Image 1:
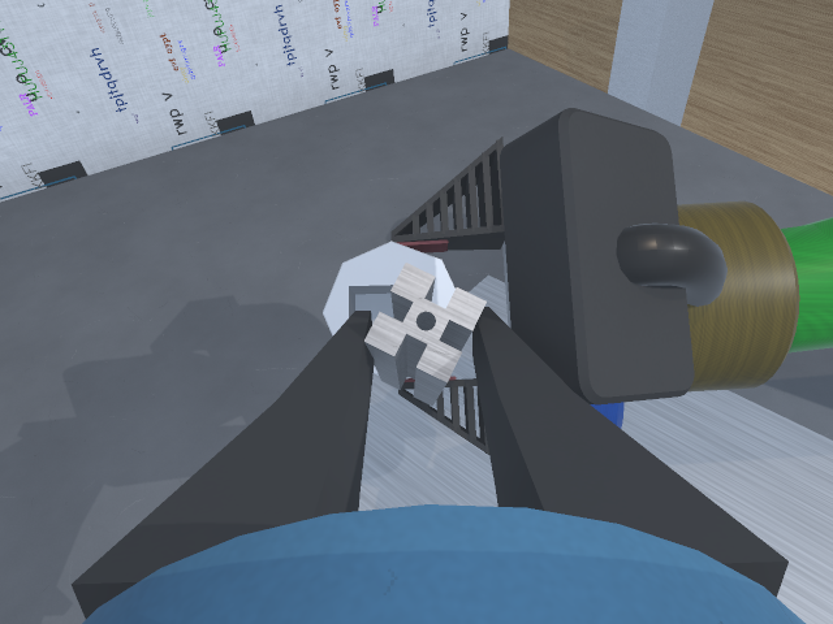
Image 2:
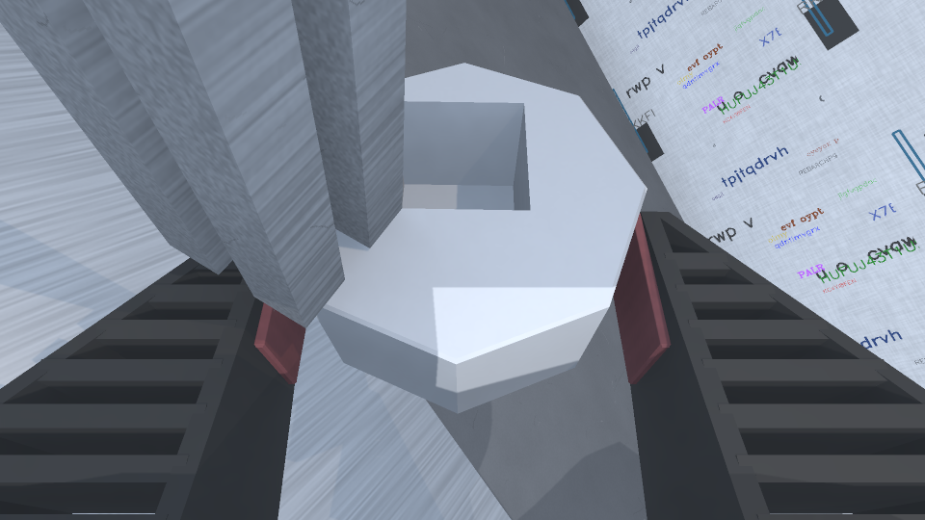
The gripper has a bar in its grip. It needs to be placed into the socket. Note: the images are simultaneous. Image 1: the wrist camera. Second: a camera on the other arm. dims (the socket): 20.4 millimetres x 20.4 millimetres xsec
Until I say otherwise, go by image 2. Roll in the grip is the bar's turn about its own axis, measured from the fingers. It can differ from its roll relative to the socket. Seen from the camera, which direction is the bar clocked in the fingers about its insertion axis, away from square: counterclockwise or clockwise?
clockwise
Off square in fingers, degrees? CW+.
+28°
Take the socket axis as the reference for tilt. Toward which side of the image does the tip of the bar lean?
Left
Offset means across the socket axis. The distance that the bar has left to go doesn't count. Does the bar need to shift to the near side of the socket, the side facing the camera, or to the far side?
far
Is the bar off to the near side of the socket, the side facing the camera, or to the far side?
near
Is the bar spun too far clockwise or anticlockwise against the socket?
clockwise
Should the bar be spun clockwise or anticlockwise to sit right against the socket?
anticlockwise
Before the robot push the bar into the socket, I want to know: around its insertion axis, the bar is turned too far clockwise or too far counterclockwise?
Too far clockwise
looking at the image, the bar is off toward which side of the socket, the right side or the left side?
the left side
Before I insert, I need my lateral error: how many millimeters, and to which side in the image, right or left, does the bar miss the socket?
23.5 mm, left
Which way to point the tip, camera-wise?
Toward the camera.
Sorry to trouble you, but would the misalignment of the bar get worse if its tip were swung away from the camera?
Yes
